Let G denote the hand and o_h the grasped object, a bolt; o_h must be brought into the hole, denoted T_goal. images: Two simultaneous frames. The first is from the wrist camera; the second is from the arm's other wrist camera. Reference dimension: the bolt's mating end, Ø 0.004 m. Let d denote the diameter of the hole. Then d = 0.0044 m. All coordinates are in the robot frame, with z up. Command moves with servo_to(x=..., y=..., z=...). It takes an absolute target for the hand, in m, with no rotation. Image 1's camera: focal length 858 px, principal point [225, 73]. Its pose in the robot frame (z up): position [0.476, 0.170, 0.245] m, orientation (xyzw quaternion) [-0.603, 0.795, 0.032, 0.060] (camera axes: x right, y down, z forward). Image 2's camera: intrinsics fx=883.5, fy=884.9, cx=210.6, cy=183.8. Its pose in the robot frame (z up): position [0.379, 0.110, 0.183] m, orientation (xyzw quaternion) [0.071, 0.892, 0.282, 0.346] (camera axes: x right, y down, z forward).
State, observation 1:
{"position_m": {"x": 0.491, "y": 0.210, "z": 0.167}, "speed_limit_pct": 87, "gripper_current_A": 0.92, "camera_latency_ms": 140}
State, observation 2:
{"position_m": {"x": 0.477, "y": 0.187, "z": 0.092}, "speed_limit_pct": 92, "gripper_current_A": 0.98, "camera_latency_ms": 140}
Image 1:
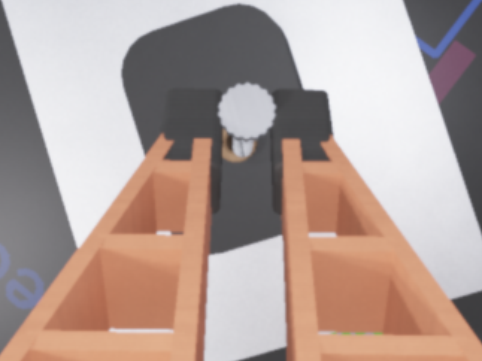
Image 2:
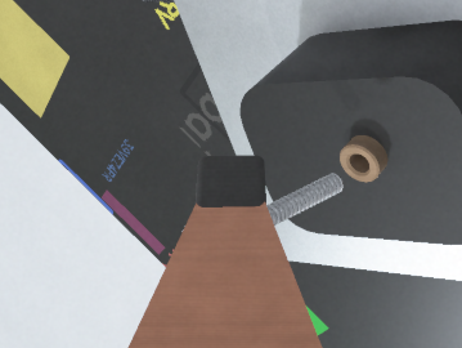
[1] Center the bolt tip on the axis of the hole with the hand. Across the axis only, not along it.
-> servo_to(x=0.478, y=0.189, z=0.092)
